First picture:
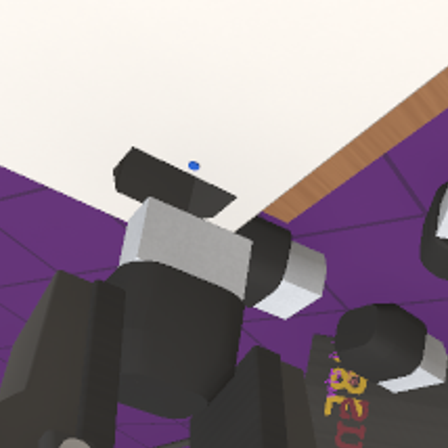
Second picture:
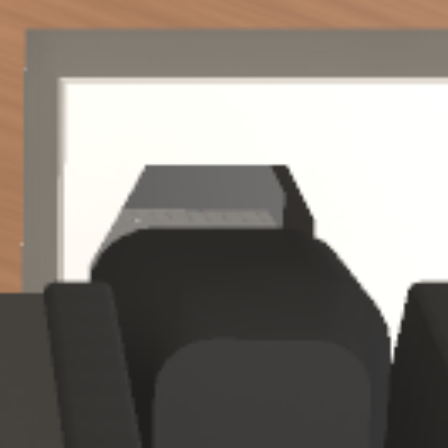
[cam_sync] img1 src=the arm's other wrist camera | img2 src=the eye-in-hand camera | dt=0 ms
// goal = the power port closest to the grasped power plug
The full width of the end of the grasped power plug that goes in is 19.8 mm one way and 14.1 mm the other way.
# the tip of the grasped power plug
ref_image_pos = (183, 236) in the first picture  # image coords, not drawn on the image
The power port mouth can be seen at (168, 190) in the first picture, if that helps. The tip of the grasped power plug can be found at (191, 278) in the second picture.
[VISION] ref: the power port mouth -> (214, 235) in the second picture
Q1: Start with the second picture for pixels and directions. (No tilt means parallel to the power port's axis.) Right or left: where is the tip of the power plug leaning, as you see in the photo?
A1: right
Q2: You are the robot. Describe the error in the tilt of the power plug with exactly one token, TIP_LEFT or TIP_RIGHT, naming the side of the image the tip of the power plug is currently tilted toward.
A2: TIP_RIGHT
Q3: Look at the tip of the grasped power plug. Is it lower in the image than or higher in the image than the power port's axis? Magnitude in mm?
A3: lower, 2 mm
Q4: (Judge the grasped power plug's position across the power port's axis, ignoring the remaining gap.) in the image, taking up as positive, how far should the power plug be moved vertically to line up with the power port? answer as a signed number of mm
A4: +2 mm
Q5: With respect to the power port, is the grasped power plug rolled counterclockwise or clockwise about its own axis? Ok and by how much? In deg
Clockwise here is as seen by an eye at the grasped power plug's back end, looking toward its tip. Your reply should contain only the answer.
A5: 0 degrees
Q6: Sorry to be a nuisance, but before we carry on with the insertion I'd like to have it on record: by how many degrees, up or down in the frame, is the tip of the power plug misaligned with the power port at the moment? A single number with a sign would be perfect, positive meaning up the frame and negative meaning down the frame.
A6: +4°
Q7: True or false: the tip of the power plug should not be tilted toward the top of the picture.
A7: True
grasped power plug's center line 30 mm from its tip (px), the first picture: (154, 392)
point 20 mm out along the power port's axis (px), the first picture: (142, 289)
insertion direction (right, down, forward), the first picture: [0.21, -0.92, 0.32]
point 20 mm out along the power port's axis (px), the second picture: (263, 296)
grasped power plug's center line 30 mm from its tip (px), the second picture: (258, 419)
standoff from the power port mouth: 8 mm
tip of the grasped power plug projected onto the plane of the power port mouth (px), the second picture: (174, 254)
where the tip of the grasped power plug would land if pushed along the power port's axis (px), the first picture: (193, 195)
